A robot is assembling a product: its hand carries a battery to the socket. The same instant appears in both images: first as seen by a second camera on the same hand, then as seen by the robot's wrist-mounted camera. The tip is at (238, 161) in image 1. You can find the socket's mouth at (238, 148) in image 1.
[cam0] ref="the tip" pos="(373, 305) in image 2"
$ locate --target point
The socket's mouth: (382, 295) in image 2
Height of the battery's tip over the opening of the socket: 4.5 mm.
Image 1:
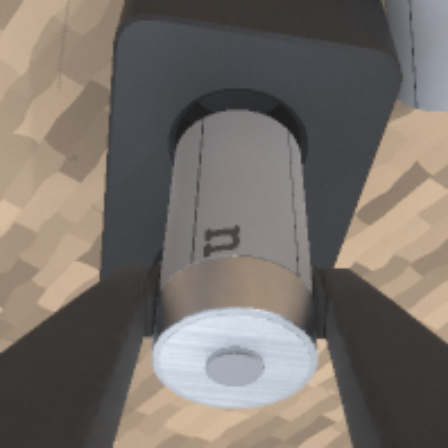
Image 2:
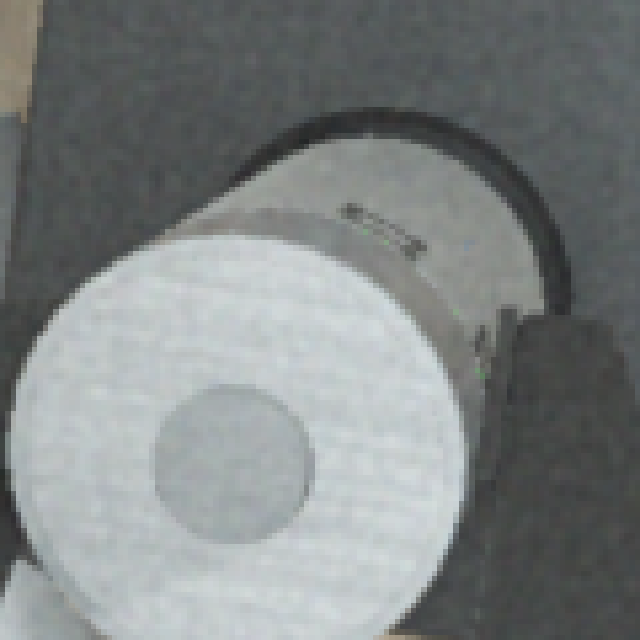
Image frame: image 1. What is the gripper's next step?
It's lined up and straight, so push it straight in.
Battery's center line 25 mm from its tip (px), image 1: (236, 248)
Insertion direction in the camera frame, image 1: [-0.01, -0.67, 0.75]
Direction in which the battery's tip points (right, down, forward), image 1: [-0.01, -0.67, 0.75]
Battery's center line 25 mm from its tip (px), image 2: (315, 372)
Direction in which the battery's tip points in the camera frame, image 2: [0.01, -0.16, 0.99]
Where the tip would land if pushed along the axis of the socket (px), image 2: (382, 295)
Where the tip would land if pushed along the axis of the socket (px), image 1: (238, 148)
